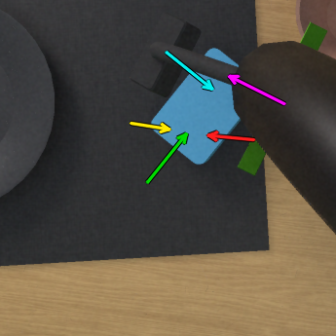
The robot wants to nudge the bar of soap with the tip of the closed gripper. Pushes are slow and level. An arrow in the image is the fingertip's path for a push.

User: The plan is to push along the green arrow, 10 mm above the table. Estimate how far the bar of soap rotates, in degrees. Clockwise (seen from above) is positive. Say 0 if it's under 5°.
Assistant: 0
